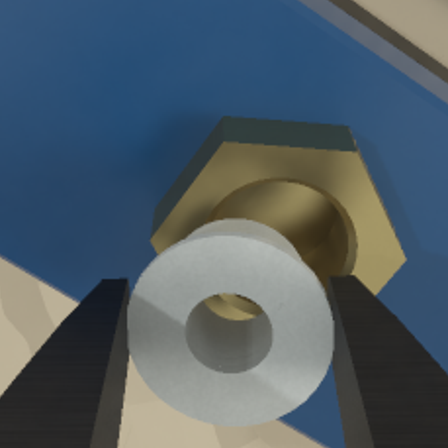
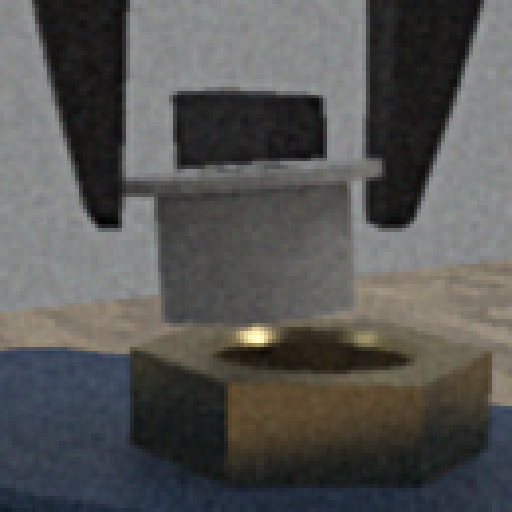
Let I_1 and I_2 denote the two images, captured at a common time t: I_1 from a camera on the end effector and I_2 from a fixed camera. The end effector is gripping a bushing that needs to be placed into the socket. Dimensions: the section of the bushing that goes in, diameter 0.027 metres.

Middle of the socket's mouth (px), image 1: [278, 250]
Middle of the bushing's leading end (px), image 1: [237, 283]
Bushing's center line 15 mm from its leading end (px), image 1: [231, 320]
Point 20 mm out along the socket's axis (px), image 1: [284, 304]
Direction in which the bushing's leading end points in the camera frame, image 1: [0.10, -0.26, 0.96]
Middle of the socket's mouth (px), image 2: [313, 349]
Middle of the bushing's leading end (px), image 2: [260, 312]
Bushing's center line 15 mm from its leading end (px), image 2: [252, 203]
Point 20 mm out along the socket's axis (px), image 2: [317, 208]
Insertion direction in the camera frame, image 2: [-0.03, 0.99, 0.10]
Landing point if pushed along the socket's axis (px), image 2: [259, 355]
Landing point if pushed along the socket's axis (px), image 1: [236, 268]
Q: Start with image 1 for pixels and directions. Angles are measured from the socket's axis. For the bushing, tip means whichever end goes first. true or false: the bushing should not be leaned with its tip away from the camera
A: true
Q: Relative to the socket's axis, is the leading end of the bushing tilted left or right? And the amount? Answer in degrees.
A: Right, 5°
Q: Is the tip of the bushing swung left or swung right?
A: It's swung right.
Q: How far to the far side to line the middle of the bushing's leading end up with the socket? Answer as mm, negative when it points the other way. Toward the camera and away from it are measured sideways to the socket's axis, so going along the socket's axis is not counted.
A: -3.4
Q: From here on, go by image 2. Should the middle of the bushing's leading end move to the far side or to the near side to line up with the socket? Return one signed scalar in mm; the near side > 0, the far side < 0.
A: -5.3
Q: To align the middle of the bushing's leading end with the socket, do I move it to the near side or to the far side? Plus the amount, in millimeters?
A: Far side, 5.3 mm
